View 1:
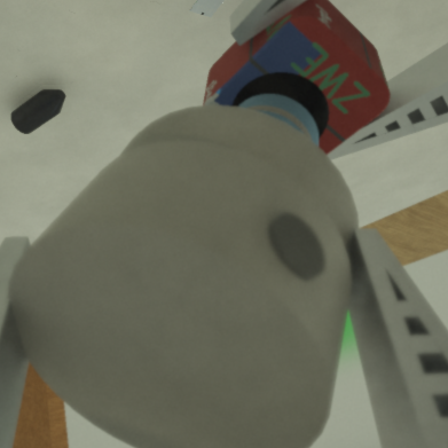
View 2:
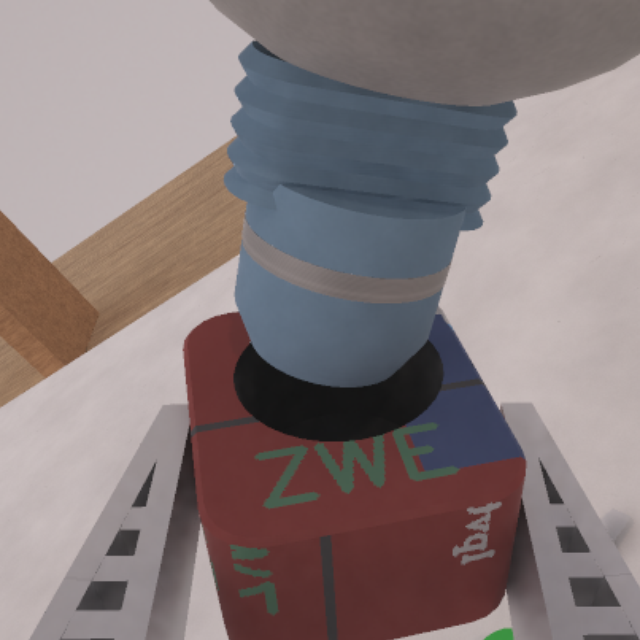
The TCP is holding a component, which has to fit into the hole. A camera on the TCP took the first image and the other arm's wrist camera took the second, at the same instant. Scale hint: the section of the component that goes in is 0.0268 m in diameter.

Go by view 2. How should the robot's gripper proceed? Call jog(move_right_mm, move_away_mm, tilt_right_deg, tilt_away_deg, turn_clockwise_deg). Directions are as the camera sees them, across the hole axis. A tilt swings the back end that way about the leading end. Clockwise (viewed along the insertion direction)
jog(1.6, -2.0, -13, -6, 0)
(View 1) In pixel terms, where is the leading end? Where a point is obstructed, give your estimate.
(276, 129)
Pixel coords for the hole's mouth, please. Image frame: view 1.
(279, 116)
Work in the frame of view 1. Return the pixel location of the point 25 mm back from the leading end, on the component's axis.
(255, 170)
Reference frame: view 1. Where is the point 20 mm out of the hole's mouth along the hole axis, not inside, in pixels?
(279, 156)
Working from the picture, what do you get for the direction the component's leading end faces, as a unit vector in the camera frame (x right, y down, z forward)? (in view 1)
[0.32, -0.55, 0.77]
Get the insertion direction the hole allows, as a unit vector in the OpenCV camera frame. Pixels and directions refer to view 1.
[0.09, -0.67, 0.74]
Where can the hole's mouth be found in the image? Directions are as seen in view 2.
(338, 369)
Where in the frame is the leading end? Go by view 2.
(325, 344)
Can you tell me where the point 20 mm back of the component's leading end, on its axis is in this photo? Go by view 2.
(355, 208)
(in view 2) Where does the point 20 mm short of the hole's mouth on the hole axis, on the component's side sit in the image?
(332, 241)
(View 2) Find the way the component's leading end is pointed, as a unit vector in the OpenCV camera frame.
[-0.20, 0.83, 0.52]
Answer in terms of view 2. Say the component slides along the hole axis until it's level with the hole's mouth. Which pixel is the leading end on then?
(326, 360)
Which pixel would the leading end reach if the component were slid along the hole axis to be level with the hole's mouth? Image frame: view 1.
(276, 123)
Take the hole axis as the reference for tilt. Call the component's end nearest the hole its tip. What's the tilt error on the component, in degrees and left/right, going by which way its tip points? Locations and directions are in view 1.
13° right
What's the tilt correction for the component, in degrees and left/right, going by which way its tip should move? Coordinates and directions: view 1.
13° left
